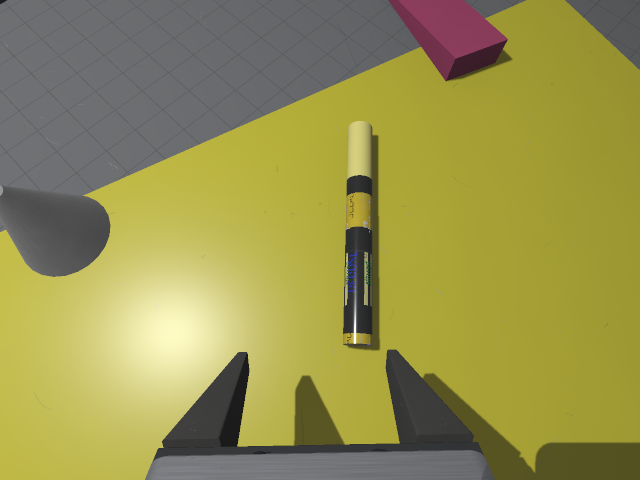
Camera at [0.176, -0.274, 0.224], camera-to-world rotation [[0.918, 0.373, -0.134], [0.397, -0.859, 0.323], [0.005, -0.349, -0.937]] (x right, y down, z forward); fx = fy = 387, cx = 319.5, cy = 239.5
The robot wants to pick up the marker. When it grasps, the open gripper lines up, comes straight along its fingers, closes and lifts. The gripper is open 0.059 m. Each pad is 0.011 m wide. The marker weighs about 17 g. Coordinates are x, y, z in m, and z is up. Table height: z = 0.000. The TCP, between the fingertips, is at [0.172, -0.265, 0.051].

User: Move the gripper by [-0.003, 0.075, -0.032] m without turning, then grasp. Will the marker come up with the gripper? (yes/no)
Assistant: no

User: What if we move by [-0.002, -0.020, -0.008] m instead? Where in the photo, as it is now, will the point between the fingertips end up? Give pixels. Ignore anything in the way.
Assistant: [294, 403]
